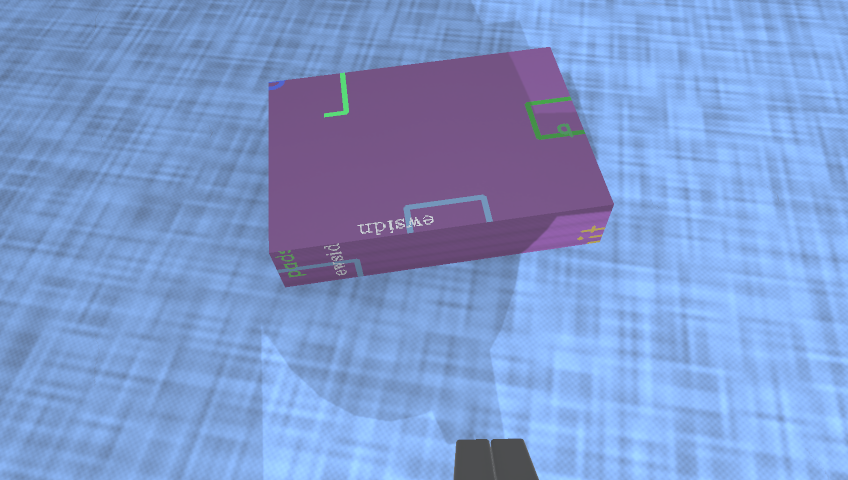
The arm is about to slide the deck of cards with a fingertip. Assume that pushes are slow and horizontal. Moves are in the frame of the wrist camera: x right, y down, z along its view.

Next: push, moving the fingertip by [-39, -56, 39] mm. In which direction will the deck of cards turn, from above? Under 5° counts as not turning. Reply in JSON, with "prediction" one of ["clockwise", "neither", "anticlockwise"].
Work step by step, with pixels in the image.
The push goes from [490, 471] to [325, 202].
In the image, it goes mostly up.
The center of mass is at [426, 158]. Projected to the push's height, it's at [426, 149].
The push's line passes left of the center of mass.
Pushing up, left of the center of mass, turns it clockwise.
Answer: {"prediction": "clockwise"}

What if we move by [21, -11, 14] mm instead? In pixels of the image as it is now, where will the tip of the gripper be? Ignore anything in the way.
[576, 395]
